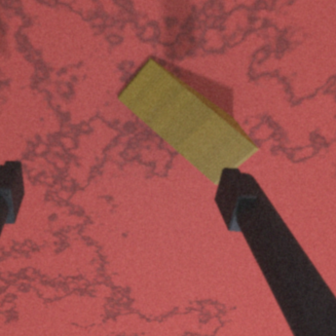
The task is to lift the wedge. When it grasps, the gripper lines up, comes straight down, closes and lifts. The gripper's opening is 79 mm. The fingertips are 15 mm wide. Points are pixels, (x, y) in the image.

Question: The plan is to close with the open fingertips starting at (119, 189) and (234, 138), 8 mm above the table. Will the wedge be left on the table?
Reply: Yes
